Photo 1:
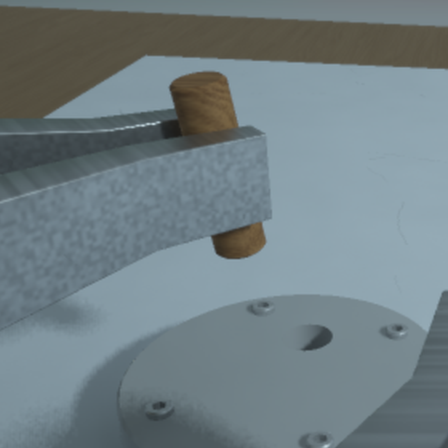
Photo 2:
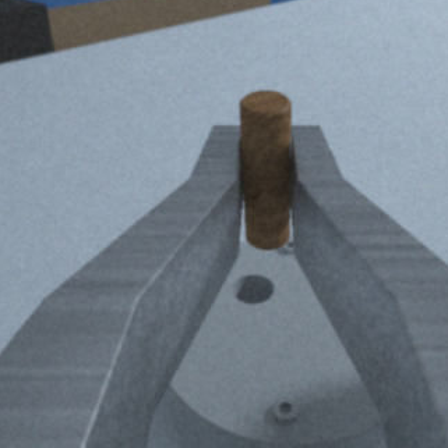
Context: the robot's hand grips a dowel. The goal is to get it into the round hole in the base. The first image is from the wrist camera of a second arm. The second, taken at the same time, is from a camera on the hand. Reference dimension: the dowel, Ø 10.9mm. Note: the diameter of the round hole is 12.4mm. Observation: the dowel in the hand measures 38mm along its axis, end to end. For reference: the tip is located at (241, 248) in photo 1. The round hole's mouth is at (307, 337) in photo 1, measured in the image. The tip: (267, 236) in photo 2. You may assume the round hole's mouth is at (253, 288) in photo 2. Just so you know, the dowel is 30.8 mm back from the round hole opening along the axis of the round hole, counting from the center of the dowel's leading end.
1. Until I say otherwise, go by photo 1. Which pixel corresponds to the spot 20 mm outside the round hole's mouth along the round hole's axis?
(302, 265)
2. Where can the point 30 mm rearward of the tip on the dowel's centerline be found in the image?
(207, 116)
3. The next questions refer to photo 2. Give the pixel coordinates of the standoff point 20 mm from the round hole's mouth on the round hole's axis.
(252, 232)
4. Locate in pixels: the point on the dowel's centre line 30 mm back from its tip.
(265, 132)
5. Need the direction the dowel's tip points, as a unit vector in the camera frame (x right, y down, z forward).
[0.01, 0.86, 0.50]
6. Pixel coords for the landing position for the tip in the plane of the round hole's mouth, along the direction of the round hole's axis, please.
(267, 331)
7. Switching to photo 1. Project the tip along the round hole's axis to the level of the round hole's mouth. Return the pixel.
(253, 366)
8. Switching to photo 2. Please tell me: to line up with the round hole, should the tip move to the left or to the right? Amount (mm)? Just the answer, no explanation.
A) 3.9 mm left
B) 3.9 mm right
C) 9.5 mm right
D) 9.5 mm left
A
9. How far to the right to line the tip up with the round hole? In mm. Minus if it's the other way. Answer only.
-3.9
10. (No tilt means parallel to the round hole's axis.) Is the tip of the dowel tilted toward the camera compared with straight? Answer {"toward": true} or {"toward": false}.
{"toward": false}
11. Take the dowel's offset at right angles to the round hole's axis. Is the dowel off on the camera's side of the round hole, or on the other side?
the camera's side
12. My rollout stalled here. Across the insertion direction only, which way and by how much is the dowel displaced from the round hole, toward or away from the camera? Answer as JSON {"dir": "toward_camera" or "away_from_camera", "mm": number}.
{"dir": "toward_camera", "mm": 16.4}
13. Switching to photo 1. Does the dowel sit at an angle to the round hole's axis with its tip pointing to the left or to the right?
Right
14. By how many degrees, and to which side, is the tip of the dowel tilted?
7° to the right
